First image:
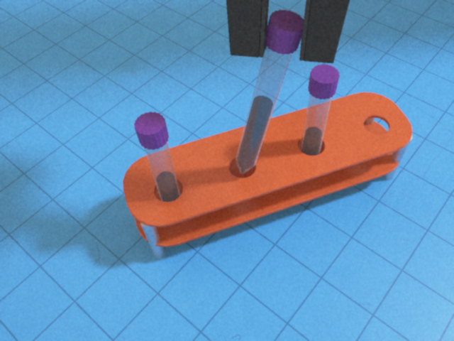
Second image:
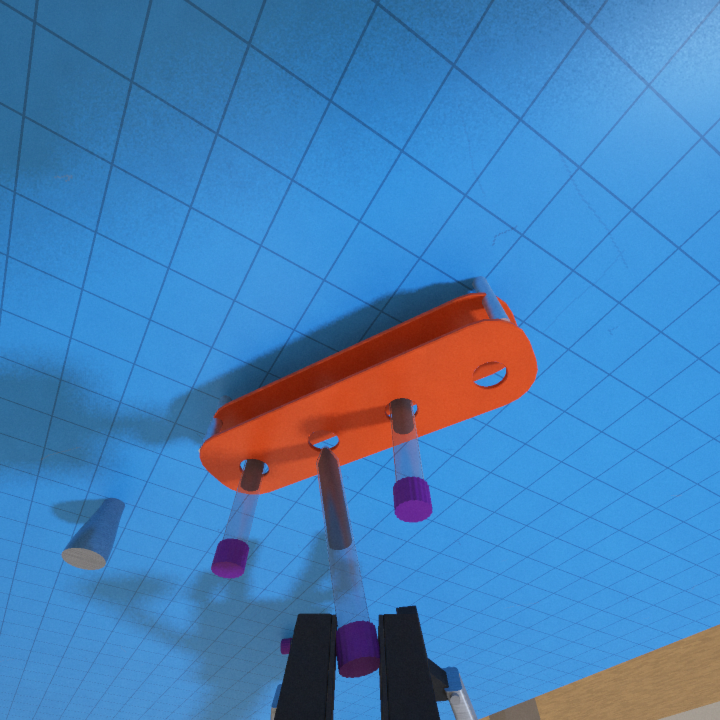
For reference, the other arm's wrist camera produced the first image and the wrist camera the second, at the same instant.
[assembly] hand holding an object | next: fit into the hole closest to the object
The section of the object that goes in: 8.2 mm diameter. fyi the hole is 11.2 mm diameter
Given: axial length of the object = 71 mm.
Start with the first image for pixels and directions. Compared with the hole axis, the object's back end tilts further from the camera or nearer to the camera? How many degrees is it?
Further, 1 deg
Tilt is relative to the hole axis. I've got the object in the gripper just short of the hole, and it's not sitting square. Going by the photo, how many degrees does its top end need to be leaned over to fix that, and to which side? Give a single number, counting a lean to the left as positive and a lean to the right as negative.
11°
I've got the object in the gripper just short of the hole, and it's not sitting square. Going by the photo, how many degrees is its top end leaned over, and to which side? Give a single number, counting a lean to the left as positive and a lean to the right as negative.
-11°
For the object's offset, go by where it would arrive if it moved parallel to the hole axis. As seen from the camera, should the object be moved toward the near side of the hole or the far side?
far
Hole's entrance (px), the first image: [242, 166]
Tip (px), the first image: [242, 171]
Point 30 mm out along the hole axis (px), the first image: [241, 117]
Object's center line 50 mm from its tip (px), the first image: [270, 78]
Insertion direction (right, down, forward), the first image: [0.03, 0.58, 0.81]
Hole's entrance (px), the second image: [323, 441]
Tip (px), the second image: [325, 447]
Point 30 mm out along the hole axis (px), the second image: [316, 513]
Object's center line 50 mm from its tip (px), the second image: [346, 577]
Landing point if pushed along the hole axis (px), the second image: [325, 446]
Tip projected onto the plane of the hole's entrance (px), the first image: [242, 172]
